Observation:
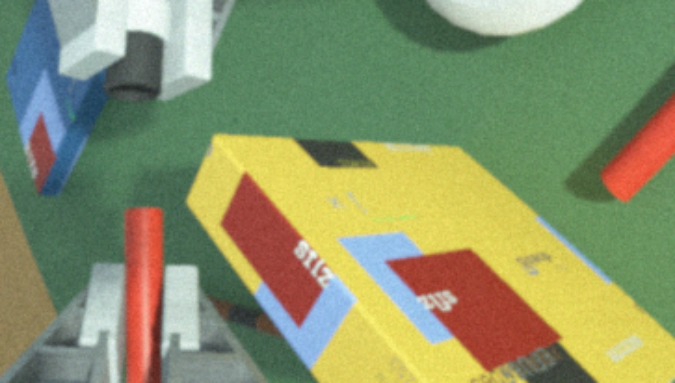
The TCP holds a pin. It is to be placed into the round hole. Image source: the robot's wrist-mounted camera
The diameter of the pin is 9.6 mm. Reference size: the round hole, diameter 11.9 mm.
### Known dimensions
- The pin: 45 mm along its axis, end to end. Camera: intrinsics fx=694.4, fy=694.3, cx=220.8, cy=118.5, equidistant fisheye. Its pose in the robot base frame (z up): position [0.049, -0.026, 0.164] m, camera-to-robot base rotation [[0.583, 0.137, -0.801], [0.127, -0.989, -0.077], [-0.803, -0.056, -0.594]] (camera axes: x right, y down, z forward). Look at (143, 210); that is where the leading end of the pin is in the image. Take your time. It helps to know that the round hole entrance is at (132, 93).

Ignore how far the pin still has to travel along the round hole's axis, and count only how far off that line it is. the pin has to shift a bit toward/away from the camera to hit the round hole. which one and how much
toward, 13.4 mm
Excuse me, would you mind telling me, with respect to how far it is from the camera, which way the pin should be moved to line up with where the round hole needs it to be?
Nearer the camera
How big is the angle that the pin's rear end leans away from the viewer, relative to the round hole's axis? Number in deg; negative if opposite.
1
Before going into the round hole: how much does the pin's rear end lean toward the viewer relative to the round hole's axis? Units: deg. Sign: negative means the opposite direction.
-1
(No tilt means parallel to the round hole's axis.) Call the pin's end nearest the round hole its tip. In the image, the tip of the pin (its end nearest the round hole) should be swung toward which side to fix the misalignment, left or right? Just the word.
right
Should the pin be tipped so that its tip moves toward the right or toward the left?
Its tip should move toward the right.
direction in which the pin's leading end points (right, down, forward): [-0.03, -0.96, 0.28]
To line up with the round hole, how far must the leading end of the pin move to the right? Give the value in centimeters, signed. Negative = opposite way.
-0.42
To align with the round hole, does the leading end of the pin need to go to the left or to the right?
left
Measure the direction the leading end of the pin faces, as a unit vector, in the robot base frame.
[-0.37, 0.92, -0.09]
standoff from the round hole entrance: 2.68 cm
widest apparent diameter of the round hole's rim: 48 px
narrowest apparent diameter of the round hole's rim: 16 px
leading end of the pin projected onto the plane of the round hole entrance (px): (148, 110)
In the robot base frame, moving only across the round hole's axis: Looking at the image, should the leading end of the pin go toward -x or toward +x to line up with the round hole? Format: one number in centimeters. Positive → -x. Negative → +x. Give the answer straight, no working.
-0.86
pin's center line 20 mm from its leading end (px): (144, 289)
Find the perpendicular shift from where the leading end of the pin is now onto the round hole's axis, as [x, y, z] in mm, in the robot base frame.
[8.6, 4.9, 10.0]
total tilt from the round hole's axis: 3°
